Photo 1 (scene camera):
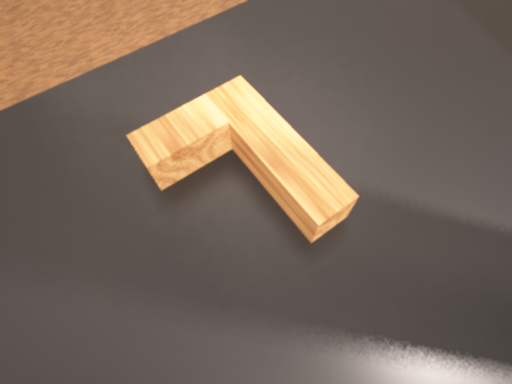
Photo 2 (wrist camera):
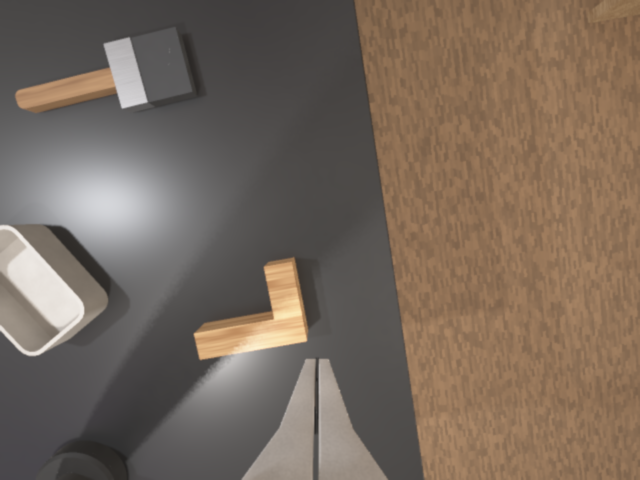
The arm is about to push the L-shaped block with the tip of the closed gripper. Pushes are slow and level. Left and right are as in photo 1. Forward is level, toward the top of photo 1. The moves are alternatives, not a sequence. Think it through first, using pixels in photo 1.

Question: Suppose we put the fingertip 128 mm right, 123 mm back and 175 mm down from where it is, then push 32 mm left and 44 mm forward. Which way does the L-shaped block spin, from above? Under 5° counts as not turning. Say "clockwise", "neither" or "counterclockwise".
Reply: Center of mass: (243, 150)
Path: (373, 299) to (303, 217)
Looking along the push, its line passes 2 mm right of the center of mass.
That leaves almost no lever to turn it.
Answer: neither

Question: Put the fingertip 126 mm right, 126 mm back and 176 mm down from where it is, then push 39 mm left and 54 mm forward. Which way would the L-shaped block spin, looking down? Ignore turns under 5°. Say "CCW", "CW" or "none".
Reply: Center of mass: (243, 150)
Path: (371, 306) to (287, 207)
Looking along the push, its line passes 1 mm left of the center of mass.
That leaves almost no lever to turn it.
Answer: none

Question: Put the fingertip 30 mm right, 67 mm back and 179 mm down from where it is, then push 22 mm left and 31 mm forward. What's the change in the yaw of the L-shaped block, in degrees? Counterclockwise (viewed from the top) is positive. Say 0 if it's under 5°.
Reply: Center of mass: (243, 150)
Path: (190, 203) to (160, 159)
Looking along the push, its line passes 45 mm left of the center of mass.
Pushing on the left turns it clockwise.
Answer: -19

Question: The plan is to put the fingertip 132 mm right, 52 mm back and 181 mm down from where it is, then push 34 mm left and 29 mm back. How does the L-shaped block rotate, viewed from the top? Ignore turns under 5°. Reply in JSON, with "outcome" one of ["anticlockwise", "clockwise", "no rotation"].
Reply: Center of mass: (243, 150)
Path: (358, 180) to (307, 224)
Looking along the push, its line passes 60 mm left of the center of mass.
Pushing on the left turns it clockwise.
Answer: {"outcome": "clockwise"}
